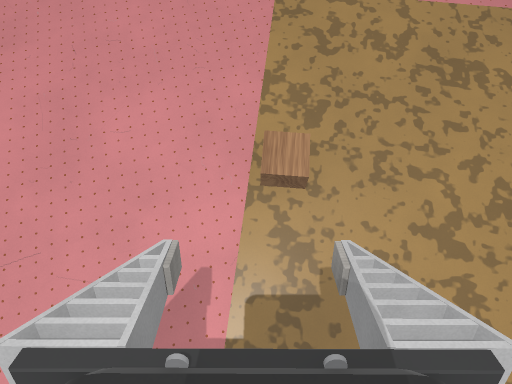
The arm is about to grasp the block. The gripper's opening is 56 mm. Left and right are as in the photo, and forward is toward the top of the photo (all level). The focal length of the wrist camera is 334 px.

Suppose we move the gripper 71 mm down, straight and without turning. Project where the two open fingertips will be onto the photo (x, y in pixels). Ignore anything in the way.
(206, 280) and (306, 281)

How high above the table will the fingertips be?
-2 mm

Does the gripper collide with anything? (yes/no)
yes

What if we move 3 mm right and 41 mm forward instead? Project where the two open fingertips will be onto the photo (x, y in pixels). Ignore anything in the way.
(197, 154) and (331, 154)

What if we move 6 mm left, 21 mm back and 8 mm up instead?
(152, 313) and (326, 314)
